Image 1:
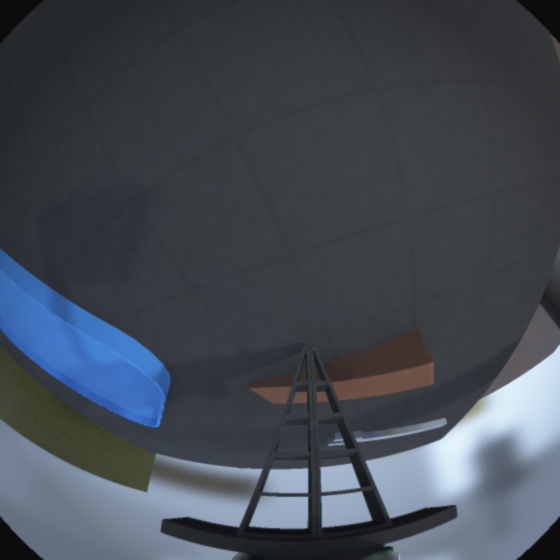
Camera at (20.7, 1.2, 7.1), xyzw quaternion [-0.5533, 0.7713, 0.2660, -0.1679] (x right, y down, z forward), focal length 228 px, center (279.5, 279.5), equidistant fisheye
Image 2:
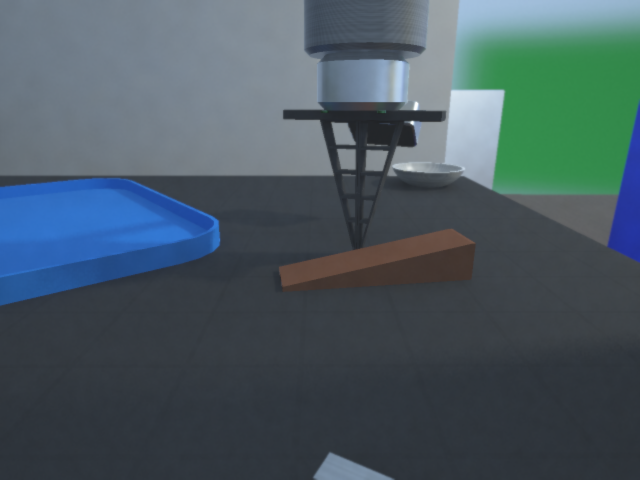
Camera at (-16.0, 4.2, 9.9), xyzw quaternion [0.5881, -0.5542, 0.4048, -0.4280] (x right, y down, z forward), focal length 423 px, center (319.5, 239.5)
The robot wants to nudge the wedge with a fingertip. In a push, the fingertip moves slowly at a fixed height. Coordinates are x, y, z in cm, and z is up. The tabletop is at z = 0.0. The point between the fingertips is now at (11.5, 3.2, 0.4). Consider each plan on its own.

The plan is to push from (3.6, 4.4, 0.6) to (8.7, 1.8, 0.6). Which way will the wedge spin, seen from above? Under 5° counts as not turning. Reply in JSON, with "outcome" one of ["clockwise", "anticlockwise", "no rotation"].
{"outcome": "clockwise"}

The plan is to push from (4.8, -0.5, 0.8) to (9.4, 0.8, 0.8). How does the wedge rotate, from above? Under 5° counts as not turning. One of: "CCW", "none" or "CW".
CCW

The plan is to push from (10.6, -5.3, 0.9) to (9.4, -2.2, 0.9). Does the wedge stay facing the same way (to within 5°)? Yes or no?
Yes

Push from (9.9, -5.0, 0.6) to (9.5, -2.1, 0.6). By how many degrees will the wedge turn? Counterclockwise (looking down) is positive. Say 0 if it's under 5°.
0

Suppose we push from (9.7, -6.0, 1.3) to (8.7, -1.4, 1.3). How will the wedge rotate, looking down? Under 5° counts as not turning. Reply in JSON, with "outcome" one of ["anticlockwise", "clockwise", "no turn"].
{"outcome": "no turn"}

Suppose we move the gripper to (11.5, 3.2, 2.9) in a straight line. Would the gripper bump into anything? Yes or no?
No
